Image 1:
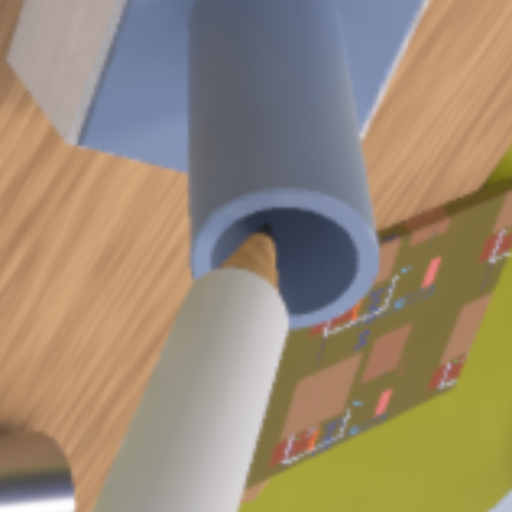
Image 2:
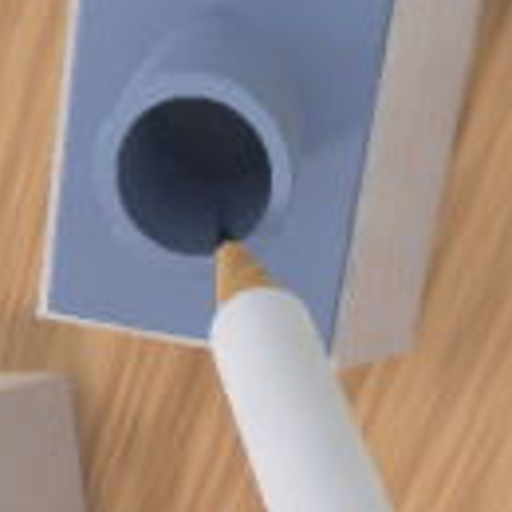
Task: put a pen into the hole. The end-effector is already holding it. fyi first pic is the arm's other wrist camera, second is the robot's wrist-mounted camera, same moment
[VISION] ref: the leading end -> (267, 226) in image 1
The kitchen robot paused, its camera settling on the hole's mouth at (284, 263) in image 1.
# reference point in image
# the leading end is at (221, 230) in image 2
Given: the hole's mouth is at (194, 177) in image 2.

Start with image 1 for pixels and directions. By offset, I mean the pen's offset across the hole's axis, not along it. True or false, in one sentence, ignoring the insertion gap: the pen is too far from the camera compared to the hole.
False, it is not too far from the camera.

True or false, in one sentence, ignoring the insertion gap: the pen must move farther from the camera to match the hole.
True, it must move farther from the camera.

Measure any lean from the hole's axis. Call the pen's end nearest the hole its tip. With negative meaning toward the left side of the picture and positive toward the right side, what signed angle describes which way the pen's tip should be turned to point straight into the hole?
-10°

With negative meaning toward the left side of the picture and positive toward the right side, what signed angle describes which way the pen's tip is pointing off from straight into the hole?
+10°

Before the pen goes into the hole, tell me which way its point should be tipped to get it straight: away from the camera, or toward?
Toward

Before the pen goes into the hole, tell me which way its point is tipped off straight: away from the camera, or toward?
Away

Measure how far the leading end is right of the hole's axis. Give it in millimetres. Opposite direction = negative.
-1.6

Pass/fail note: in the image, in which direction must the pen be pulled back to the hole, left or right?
Right

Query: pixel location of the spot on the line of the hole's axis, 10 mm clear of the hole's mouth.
(290, 329)

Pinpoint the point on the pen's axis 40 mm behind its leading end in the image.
(198, 420)

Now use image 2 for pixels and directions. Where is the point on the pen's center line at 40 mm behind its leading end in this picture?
(302, 440)

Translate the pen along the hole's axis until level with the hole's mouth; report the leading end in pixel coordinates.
(222, 229)

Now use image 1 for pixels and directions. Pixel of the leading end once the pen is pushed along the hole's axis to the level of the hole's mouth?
(267, 224)

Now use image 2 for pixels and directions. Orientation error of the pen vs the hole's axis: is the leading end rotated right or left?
left

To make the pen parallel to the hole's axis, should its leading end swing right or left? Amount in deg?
right, 14°
